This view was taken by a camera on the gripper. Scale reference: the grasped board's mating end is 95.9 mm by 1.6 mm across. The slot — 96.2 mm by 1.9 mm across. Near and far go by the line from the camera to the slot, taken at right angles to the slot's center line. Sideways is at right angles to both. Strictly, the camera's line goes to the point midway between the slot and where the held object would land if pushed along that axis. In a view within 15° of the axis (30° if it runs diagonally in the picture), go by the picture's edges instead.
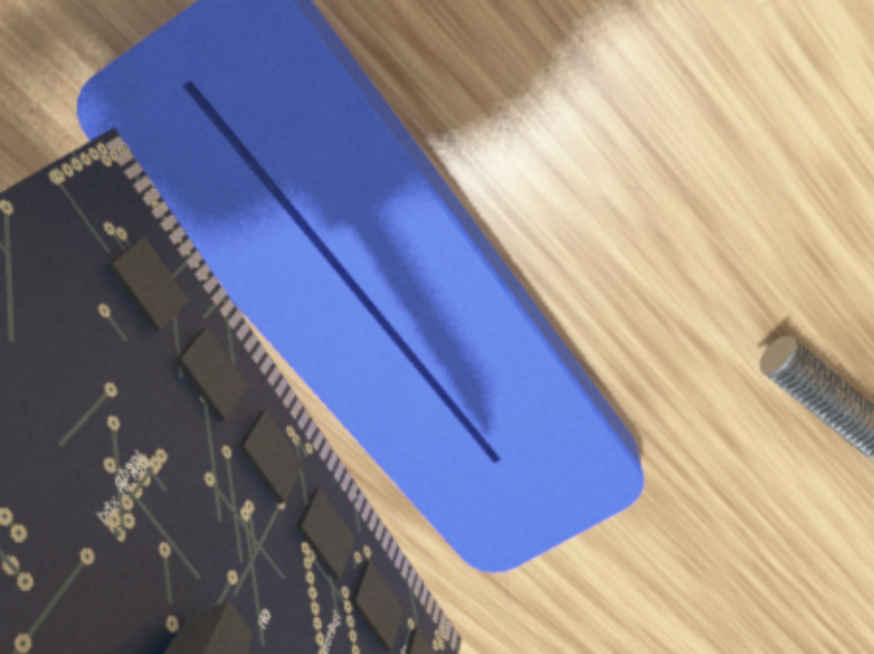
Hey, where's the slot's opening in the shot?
(357, 290)
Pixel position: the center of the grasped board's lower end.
(303, 413)
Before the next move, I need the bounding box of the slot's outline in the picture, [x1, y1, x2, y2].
[190, 90, 495, 456]
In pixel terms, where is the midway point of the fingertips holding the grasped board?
(191, 630)
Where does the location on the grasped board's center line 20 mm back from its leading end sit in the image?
(256, 499)
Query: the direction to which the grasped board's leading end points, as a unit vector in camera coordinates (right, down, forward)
[0.06, -0.40, 0.92]
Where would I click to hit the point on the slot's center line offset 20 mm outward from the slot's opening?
(339, 341)
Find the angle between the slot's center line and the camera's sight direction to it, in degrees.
28
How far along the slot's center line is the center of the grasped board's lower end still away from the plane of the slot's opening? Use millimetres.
44.6 mm
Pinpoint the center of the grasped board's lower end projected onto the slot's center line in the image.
(312, 422)
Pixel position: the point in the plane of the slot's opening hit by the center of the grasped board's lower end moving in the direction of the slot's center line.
(350, 282)
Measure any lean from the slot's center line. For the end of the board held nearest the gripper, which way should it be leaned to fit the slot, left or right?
right
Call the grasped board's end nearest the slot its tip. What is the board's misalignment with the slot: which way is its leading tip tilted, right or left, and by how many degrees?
Right, 5 degrees
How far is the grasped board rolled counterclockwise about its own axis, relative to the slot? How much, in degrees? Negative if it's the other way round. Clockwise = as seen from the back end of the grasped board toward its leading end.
-6
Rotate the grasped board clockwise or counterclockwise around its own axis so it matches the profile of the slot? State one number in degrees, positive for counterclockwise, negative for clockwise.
+6
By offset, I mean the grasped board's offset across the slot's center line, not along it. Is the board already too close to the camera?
Yes
